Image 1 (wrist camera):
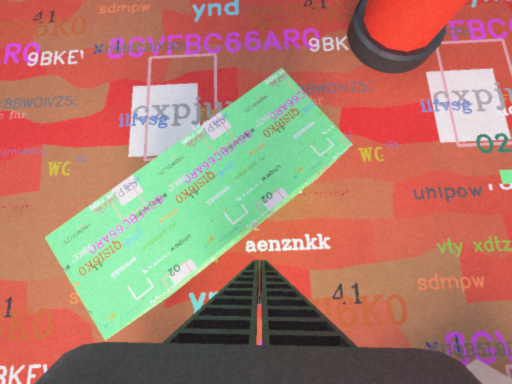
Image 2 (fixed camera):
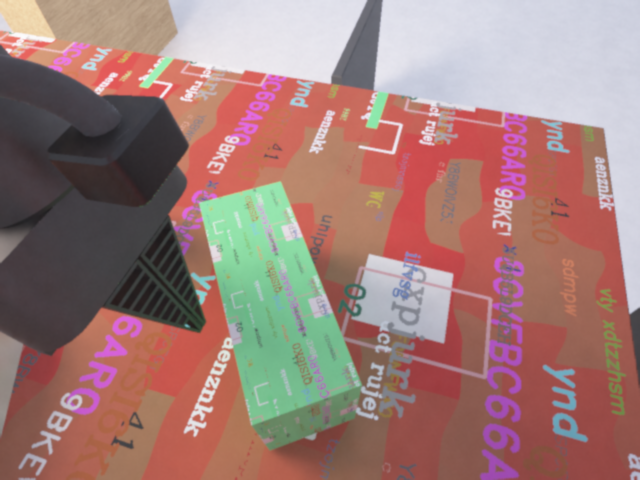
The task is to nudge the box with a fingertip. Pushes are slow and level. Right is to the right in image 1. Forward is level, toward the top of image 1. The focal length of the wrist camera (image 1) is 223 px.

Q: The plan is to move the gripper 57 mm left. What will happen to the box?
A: It slides, and turns clockwise by about 10° (seen from above).

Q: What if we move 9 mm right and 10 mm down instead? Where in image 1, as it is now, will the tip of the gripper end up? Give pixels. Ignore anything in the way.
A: [272, 263]

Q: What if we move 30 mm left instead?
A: [216, 264]

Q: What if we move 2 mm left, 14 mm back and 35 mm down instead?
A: [257, 276]

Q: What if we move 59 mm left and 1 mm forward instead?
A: [174, 262]

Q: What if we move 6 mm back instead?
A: [259, 273]

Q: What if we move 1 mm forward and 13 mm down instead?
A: [259, 260]

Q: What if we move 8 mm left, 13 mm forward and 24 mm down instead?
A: [249, 244]
